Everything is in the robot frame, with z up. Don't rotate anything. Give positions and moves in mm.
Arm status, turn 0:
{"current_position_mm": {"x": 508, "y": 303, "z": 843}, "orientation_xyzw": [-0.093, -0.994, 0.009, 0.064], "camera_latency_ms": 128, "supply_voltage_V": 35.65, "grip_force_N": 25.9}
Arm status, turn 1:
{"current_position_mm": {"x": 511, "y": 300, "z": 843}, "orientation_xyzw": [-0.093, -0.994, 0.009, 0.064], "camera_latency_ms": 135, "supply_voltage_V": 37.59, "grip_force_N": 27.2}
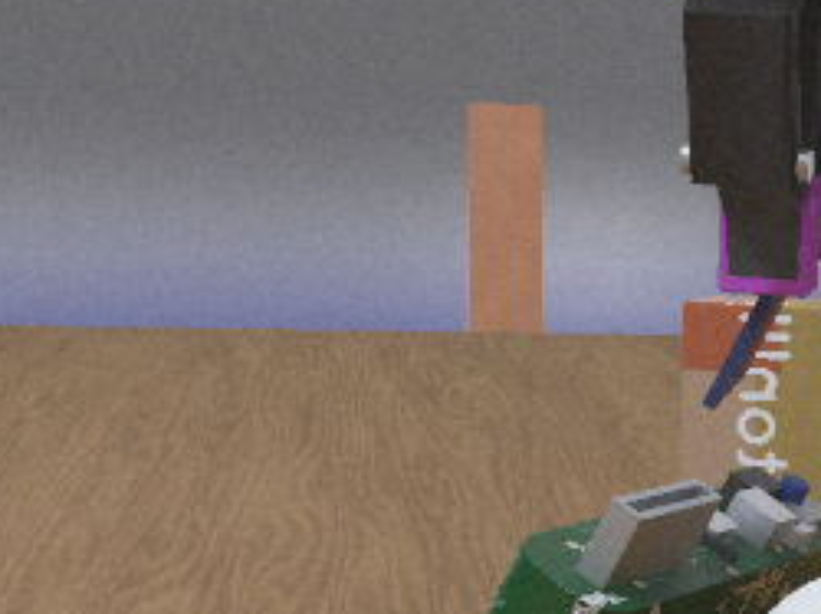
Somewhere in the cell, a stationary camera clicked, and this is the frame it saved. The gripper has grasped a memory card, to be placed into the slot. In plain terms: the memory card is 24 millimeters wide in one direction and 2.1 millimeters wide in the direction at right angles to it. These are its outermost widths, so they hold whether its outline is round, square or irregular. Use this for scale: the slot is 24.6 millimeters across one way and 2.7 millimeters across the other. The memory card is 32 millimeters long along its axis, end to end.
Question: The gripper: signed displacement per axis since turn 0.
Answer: {"x": 3, "y": -3, "z": 0}
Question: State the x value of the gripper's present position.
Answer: 511
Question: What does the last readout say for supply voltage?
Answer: 37.59 V
